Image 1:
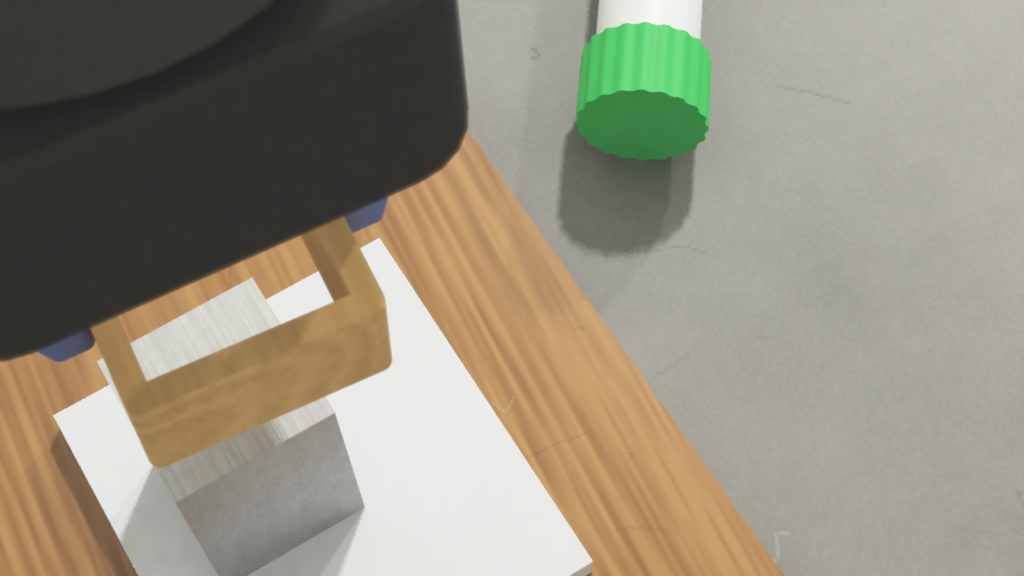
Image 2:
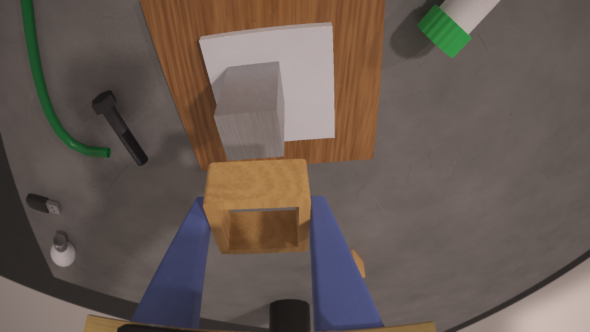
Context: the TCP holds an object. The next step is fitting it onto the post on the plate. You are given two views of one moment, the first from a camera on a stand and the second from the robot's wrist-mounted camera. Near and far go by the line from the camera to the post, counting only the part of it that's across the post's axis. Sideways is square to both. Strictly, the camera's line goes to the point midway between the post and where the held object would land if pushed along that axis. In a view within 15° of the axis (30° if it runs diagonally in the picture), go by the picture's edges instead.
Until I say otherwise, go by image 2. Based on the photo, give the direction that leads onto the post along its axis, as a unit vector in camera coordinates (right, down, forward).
[-0.02, -0.73, 0.69]
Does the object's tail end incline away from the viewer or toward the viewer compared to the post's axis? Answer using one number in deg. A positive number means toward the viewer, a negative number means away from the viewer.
0
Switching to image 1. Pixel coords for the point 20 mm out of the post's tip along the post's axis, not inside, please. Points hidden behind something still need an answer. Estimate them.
[184, 320]
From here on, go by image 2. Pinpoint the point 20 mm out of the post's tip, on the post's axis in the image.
[245, 176]
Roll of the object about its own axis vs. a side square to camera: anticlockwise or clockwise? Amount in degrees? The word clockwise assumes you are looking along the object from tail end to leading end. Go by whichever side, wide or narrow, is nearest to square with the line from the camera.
5 deg anticlockwise
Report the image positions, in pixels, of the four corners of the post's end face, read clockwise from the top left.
[213, 116], [276, 110], [284, 156], [227, 160]
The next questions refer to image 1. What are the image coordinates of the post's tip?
[214, 386]
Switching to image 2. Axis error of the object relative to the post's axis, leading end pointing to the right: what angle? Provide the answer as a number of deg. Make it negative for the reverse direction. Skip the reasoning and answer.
-3
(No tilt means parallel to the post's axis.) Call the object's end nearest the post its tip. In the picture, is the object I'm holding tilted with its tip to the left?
Yes
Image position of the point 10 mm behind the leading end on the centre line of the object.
[260, 215]
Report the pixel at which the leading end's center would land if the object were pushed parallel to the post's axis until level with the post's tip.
[263, 143]
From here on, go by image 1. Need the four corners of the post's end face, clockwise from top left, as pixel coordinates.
[96, 361], [252, 277], [335, 412], [174, 502]
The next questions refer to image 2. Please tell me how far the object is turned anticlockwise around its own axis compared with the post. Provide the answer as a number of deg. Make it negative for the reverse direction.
-5
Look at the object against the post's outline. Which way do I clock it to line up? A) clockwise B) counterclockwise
B
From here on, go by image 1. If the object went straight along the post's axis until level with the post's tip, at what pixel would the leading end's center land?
[259, 391]
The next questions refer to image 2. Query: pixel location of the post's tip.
[250, 137]
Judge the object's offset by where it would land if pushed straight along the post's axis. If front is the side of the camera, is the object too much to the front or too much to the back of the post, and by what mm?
Too much to the back, 3 mm.
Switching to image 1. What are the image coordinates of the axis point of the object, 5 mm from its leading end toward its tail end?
[221, 293]
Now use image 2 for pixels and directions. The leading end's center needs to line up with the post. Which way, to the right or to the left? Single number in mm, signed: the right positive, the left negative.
-5
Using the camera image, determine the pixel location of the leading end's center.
[260, 191]
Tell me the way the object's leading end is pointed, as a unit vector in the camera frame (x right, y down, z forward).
[-0.06, -0.73, 0.68]
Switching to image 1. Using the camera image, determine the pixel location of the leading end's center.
[227, 312]
